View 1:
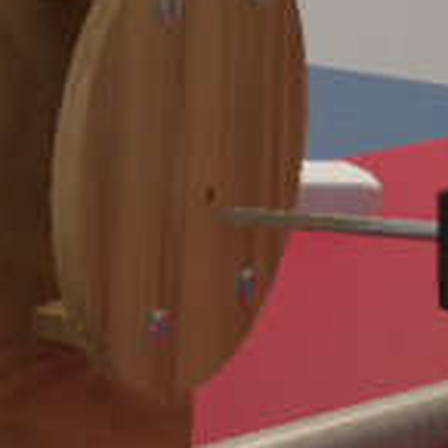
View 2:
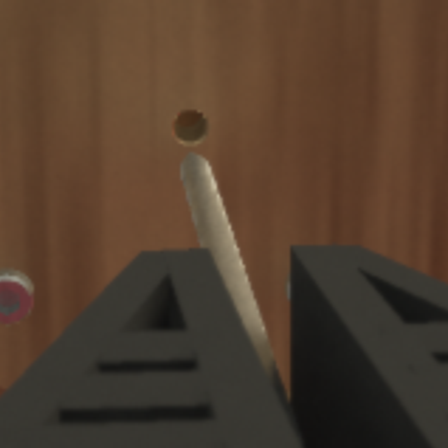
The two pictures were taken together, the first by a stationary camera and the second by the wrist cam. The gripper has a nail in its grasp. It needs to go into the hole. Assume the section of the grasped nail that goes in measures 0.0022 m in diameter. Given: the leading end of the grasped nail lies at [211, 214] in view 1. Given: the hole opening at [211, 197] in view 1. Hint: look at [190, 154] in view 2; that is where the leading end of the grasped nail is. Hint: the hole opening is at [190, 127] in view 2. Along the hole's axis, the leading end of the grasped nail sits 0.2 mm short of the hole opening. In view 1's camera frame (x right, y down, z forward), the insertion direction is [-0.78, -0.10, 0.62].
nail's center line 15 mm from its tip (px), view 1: [326, 223]
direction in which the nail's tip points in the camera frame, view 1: [-0.78, -0.03, 0.63]
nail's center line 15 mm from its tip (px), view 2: [214, 233]
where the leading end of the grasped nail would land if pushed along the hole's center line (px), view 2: [189, 153]
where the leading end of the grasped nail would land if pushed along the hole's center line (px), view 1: [210, 213]
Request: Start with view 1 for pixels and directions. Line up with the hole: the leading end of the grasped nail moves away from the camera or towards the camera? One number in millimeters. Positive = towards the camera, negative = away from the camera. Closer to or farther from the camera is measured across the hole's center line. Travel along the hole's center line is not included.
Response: 0.5
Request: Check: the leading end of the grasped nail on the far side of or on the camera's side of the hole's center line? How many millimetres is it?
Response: 0.5 mm to the far side
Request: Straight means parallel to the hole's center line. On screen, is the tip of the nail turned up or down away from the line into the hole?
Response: down
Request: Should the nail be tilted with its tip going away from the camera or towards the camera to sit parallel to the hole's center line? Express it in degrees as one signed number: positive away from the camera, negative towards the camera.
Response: -1
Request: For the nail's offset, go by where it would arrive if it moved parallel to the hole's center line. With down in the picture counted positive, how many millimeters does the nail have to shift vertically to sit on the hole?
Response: -2.0 mm
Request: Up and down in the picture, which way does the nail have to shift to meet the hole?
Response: Up
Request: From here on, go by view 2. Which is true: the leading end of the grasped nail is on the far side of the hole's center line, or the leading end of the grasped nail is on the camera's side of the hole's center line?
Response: far side
